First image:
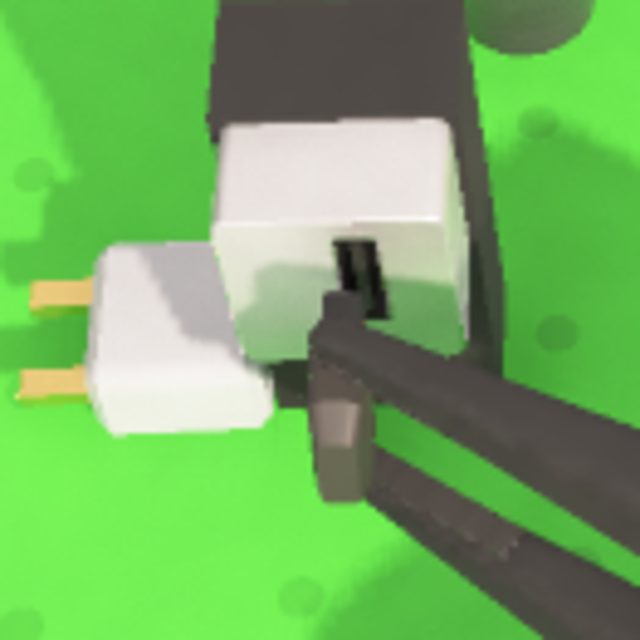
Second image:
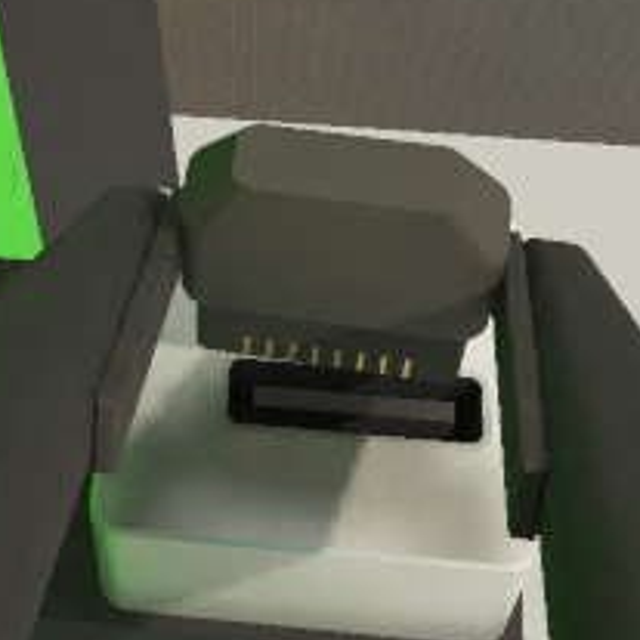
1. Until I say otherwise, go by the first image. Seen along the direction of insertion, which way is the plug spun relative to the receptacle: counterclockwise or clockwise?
It's spun clockwise.
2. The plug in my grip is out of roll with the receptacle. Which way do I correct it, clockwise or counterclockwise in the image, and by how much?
Counterclockwise, by 4°.
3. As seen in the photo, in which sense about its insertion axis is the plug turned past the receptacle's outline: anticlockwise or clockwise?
clockwise
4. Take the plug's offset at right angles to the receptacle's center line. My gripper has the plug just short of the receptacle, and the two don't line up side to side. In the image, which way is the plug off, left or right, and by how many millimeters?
Left, 2.1 mm
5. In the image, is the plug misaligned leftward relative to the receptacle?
Yes
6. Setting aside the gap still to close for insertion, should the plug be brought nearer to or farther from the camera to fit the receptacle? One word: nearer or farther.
nearer
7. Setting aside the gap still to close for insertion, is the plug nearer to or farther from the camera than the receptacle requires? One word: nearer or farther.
farther
